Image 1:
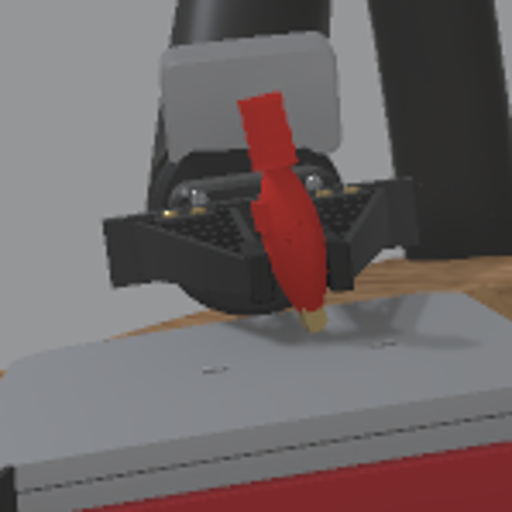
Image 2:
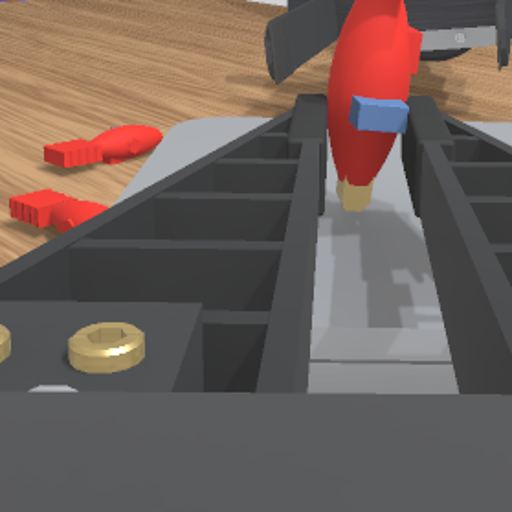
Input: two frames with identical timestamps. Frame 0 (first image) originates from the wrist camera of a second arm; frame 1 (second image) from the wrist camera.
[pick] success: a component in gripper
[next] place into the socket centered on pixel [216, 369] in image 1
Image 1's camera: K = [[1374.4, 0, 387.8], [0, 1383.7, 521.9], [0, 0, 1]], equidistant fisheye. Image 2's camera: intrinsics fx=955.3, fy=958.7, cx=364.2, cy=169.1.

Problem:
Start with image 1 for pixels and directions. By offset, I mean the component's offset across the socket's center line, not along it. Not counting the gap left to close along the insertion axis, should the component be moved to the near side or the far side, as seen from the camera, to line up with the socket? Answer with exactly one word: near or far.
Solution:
near

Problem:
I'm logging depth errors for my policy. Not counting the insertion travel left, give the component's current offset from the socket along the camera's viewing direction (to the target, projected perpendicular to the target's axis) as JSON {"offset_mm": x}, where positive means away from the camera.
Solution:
{"offset_mm": 20.8}

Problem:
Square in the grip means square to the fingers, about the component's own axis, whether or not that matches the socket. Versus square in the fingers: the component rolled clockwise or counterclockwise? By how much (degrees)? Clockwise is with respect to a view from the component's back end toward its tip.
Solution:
Hard to tell from this view: somewhere between 6.0° clockwise and 51.0° counterclockwise. A closer look or another angle would help.

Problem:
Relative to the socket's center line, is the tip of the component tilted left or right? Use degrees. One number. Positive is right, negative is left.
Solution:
+6.4

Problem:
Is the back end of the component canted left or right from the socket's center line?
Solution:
Left

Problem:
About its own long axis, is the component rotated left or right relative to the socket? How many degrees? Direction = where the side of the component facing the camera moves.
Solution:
Hard to tell from this view: somewhere between 11.0° left and 46.0° right. I'd look again from closer, or from another side.
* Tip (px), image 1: x=316, y=331
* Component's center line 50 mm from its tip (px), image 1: x=260, y=105
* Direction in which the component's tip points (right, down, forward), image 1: [0.23, 0.92, 0.31]
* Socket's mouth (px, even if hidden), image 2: x=473, y=185
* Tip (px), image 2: x=351, y=208
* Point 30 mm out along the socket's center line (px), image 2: x=483, y=22
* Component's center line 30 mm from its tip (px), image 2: x=376, y=27
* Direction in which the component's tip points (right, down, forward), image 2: [-0.14, 0.95, 0.27]
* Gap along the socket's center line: 0.0014 m
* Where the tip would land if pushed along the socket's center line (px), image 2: x=351, y=216
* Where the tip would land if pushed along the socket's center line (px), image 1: x=317, y=337
